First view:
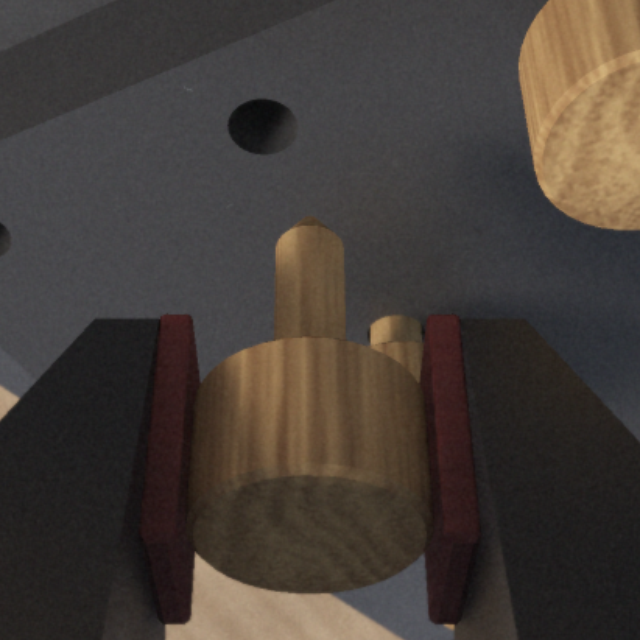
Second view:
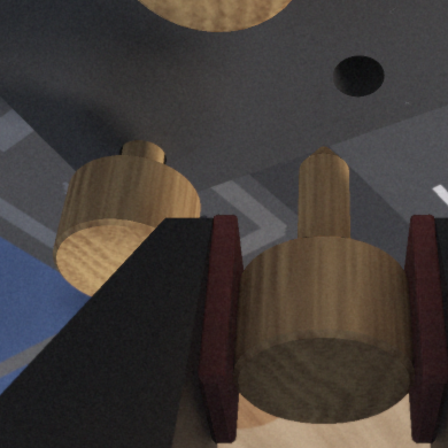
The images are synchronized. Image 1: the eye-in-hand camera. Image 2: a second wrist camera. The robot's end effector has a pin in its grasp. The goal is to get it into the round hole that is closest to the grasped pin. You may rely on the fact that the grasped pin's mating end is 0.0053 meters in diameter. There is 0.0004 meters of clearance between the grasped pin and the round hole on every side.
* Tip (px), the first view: [309, 221]
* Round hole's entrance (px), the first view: [262, 127]
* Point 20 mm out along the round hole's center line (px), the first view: [256, 303]
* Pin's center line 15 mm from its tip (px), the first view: [309, 370]
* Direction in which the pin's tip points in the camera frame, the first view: [0.00, -0.81, 0.59]
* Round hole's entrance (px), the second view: [358, 76]
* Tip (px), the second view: [323, 150]
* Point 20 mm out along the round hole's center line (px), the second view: [363, 206]
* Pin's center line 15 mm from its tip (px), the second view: [323, 259]
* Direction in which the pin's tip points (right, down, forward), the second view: [0.00, -0.81, 0.59]
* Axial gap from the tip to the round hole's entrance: 1.2 cm
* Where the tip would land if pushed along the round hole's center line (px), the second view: [324, 79]
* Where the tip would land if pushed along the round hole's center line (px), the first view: [309, 124]
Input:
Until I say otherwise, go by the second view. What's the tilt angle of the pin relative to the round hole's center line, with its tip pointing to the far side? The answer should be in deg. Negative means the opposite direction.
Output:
0
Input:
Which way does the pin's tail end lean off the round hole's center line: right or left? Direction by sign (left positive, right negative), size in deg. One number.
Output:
0
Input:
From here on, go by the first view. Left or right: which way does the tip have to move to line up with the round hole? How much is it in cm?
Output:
Left, 0.4 cm
